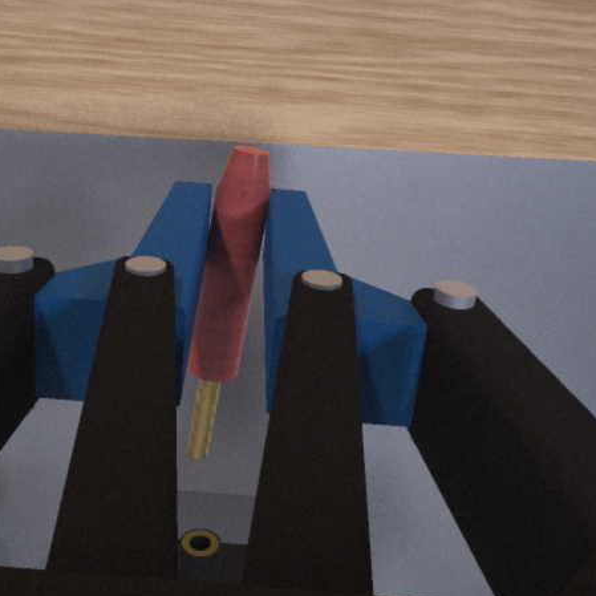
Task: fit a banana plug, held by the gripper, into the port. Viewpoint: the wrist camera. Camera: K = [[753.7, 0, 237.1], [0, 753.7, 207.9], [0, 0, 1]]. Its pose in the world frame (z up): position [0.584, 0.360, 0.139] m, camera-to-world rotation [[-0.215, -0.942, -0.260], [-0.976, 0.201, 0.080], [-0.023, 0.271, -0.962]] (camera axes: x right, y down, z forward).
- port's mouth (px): (200, 543)
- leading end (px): (196, 455)
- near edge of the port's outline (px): (199, 551)
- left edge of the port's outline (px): (189, 542)
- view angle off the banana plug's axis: 57°
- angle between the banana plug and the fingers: 93°
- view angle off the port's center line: 50°
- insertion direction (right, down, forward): [-0.08, 0.96, 0.27]
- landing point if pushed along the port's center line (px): (191, 535)
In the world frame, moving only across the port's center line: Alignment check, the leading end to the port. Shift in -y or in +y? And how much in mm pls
1.8 mm -y
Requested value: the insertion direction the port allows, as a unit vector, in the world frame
[-0.96, 0.29, 0.00]
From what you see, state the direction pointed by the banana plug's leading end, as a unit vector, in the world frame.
[-0.93, 0.38, 0.01]
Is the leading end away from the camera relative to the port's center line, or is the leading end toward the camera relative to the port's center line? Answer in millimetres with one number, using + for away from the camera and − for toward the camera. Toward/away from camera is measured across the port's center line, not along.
1.9
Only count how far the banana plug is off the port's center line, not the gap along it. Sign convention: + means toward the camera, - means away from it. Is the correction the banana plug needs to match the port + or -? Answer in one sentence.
The correction is +.
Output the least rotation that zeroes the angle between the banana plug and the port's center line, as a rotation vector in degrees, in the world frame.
[0, -1, 5]
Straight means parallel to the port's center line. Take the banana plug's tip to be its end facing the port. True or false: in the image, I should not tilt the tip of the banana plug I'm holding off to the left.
True
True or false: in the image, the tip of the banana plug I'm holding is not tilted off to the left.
False
